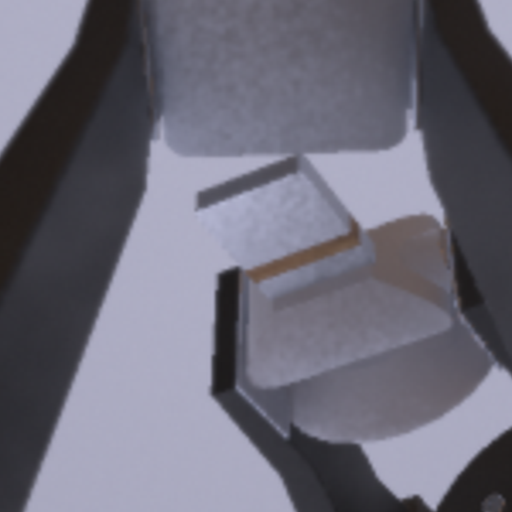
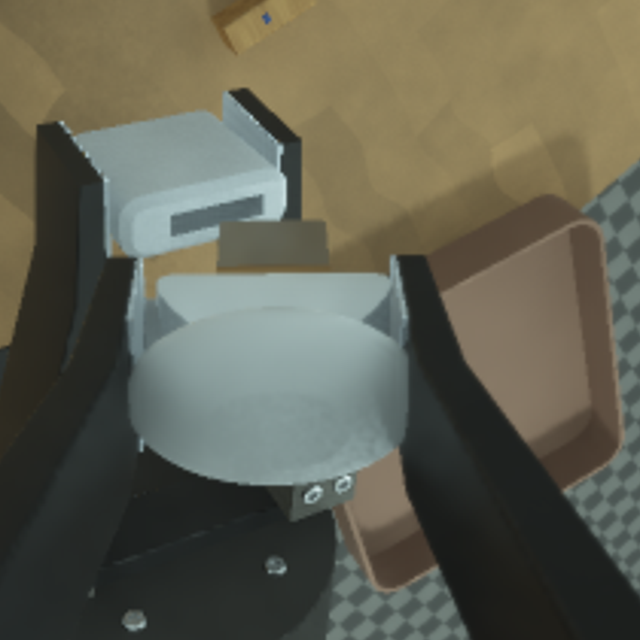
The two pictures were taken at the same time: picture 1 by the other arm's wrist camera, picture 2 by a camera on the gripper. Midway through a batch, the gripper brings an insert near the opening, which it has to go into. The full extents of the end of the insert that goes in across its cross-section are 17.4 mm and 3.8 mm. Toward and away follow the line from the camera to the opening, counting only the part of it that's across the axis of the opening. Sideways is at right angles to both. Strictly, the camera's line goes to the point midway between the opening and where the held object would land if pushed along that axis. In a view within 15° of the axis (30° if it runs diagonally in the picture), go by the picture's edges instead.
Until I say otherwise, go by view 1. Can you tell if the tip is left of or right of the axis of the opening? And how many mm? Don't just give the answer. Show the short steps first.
Tip at (246, 182), opening at (274, 130)
Gap along the axis ≈ 12.3 mm
Pushed straight in, it lands at (243, 119)
Its miss has a component of 30.6 px left
Scale that way ≈ 7.55 px/mm
Offset = 30.6 / 7.55 = 4.1 mm
=> left, 4.1 mm

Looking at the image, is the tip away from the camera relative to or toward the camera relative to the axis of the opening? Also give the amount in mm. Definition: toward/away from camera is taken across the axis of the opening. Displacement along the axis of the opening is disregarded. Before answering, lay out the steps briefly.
View 1: tip at (246, 182), opening at (274, 130)
View 2: tip at (272, 229), opening at (218, 215)
Let g be the gap along the axis, d the offset away from view 1's camera, and s the offset to the right in view 1
s ≈ -4.0 mm
In view 1 it looks 6.9 mm out along the axis: 0.7 g - 0.72 d - 0.01 s = 6.9
In view 2 it looks -4.6 mm across the axis (down is positive): -0.64 d + 0.77 s = -4.6
Solving: g = 12.2 mm, d = 2.4 mm
=> away, 2.4 mm

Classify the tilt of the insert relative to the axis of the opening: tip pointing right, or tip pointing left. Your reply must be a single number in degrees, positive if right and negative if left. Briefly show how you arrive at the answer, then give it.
Tip at (246, 182)
50 mm back along its center line: (402, 368)
If it were straight, that would be at (260, 391)
The difference has a component of 142.3 px right
At about 6.19 px/mm, that's 142.3 / 6.19 = 23.0 mm
Its back end leans asin(23.0 / 50) = 27° that way, so its tip points left
=> -27
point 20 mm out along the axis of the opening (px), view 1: (278, 230)
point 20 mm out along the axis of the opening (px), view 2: (272, 268)
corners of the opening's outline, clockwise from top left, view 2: (170, 215), (264, 193), (264, 214), (171, 237)
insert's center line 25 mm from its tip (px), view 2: (274, 314)
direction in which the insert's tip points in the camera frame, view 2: [-0.03, -0.54, 0.84]
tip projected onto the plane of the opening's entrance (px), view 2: (239, 198)

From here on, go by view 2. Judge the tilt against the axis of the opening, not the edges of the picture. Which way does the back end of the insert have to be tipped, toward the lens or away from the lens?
Away from the lens
